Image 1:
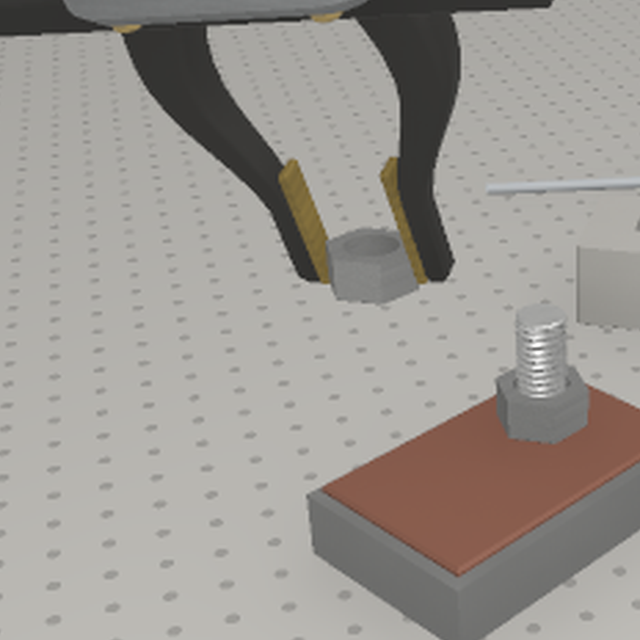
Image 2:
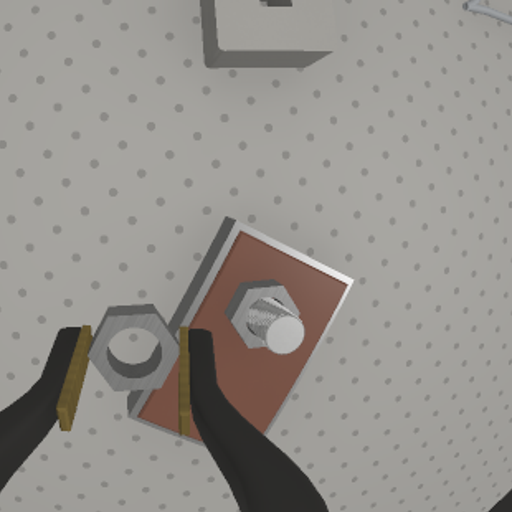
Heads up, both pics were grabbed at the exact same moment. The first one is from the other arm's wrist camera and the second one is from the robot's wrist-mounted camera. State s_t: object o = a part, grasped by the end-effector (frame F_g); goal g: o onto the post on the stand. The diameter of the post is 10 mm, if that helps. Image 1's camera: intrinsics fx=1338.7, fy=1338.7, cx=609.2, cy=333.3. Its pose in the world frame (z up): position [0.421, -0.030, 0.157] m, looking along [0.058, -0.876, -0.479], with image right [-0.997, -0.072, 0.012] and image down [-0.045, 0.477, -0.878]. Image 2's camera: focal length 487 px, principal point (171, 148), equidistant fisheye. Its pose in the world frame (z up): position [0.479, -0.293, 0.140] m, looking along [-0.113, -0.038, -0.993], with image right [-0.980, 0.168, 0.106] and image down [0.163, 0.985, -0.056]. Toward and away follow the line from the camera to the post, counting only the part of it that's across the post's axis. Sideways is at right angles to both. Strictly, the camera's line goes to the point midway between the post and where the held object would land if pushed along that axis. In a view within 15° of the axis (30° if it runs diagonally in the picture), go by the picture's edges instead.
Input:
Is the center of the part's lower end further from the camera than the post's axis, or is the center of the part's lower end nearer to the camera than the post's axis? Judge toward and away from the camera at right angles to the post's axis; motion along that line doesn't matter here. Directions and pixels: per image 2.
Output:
nearer
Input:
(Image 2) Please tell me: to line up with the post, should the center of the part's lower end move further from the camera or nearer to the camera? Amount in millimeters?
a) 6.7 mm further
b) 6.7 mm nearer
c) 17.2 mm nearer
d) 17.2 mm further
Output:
d
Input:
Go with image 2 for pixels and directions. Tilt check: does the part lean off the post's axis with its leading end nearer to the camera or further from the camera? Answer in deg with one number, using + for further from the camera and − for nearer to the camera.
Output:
1
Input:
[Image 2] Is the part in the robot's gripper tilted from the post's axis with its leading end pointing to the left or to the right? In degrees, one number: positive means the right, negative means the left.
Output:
-1
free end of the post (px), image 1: (540, 314)
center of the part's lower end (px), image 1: (373, 285)
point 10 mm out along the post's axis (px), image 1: (540, 266)
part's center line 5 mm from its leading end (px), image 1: (372, 262)
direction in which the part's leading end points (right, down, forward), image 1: [-0.02, 0.89, 0.46]
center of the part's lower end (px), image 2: (133, 340)
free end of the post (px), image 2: (285, 335)
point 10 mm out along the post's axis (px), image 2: (301, 349)
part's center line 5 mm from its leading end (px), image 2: (134, 348)
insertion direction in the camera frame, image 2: [-0.11, 0.06, 0.99]
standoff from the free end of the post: 1.1 mm
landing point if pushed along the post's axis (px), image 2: (133, 338)
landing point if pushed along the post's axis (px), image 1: (374, 290)
